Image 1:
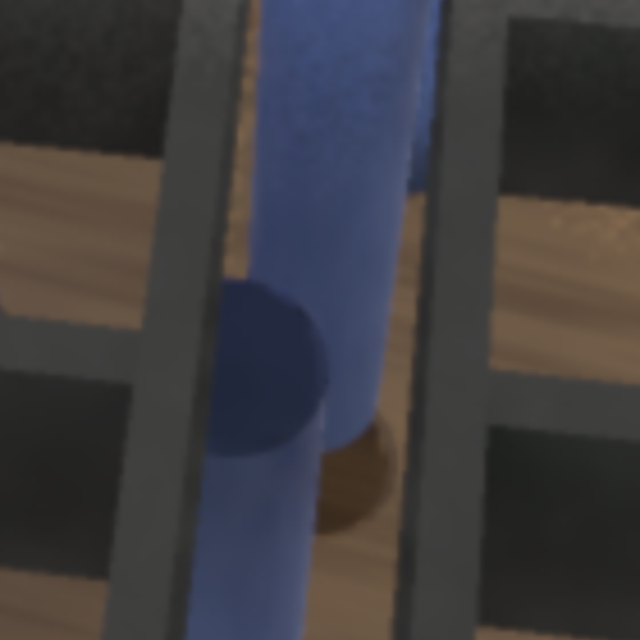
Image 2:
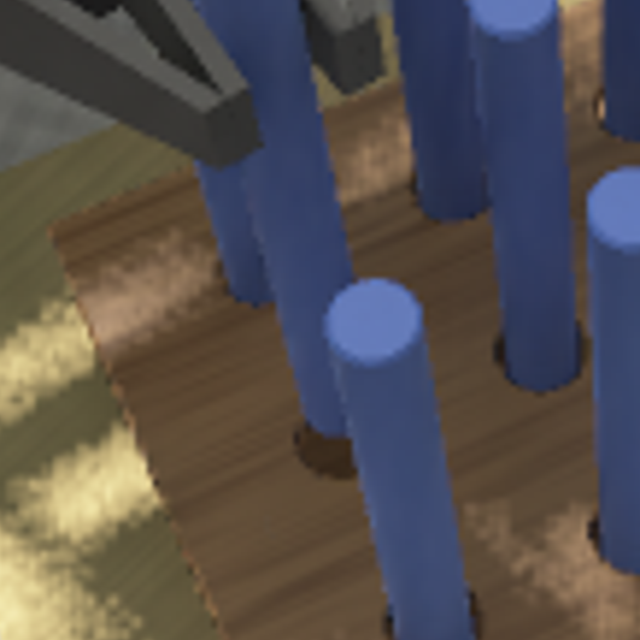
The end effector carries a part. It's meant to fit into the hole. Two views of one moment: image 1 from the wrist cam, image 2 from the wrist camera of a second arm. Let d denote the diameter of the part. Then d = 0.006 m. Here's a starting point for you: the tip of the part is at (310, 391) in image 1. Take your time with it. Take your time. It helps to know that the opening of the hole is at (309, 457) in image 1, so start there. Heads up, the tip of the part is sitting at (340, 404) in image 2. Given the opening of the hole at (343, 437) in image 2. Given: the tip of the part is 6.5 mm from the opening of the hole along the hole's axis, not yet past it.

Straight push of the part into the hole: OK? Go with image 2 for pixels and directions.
Yes. It's lined up and straight, so slide it straight in.
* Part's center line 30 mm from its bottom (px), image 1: (340, 61)
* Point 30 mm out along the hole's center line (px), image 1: (337, 156)
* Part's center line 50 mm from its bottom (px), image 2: (258, 45)
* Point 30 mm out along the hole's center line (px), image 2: (299, 252)
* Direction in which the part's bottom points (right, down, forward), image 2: [0.03, 0.51, 0.86]
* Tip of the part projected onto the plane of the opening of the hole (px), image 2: (349, 439)
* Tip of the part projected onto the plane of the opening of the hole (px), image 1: (305, 447)
